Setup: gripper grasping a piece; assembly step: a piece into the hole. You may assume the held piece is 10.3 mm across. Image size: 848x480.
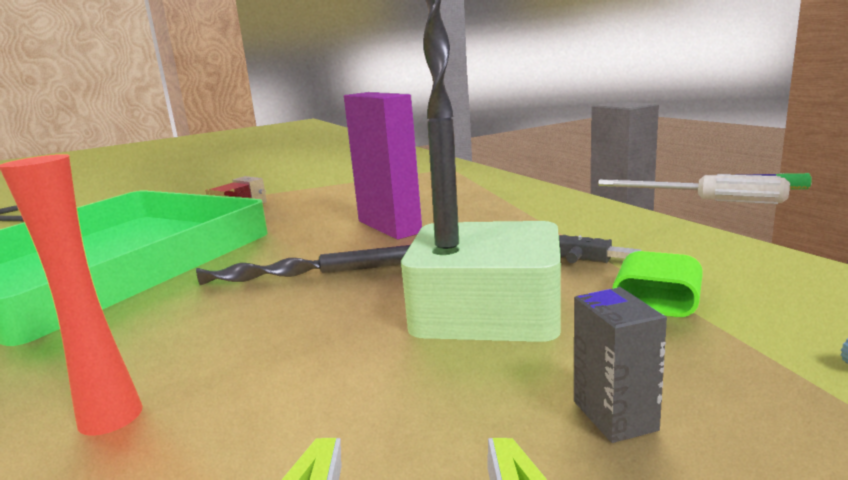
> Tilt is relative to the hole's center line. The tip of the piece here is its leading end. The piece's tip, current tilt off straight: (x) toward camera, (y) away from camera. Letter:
x

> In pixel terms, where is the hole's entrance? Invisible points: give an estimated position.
[445, 250]

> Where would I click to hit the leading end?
[447, 246]

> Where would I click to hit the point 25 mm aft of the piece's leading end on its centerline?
[443, 186]

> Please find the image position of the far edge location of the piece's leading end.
[447, 243]

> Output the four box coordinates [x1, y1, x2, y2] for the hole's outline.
[431, 245, 459, 255]

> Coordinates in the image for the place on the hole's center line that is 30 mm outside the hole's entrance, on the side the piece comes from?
[440, 178]

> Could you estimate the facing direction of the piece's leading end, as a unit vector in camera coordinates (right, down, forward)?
[0.07, 0.97, 0.23]

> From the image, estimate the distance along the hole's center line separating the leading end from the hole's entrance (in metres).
0.0005

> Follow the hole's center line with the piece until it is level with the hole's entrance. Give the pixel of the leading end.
[447, 247]
